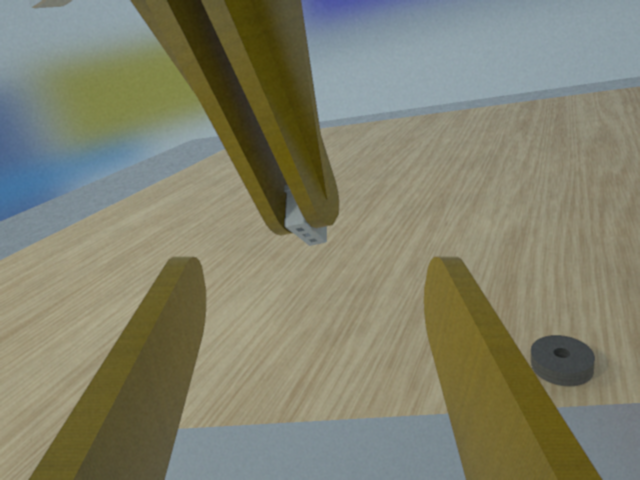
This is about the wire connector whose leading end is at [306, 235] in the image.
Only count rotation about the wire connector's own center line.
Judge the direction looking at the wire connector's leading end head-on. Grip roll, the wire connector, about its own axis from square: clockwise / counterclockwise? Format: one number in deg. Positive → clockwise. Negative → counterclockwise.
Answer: 0.0
